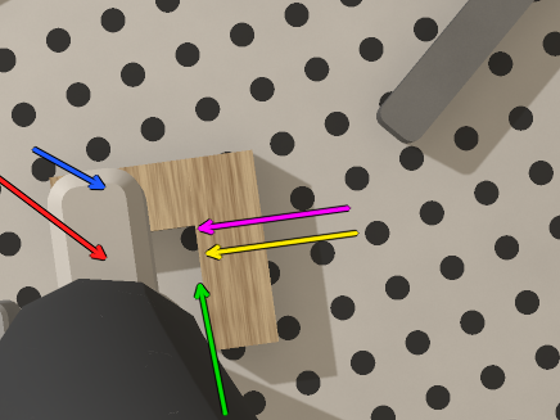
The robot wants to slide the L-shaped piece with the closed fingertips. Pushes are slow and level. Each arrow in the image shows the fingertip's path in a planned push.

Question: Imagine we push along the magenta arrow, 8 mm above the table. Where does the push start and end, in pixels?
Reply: From (347, 208) to (200, 228)

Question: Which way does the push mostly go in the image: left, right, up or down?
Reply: left

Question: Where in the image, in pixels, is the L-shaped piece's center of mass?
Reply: (186, 230)

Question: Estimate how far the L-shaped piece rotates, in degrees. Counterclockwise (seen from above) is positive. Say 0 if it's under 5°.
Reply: 0
